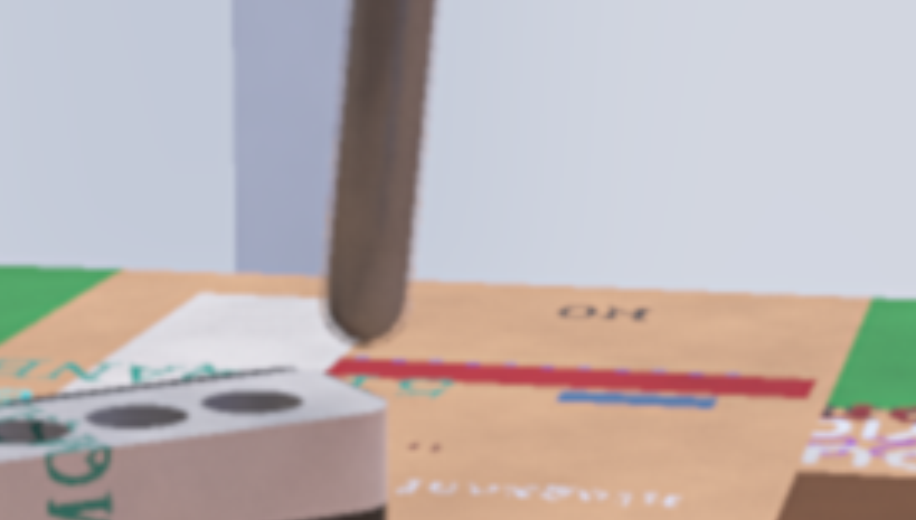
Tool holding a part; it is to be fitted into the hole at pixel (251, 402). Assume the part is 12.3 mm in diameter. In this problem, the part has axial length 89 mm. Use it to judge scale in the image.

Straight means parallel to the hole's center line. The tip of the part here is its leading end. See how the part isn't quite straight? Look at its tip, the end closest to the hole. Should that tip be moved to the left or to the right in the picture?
Right
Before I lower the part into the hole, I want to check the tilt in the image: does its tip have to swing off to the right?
Yes
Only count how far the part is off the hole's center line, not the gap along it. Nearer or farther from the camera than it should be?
nearer
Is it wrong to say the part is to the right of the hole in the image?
No
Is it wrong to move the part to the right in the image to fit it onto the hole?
Yes
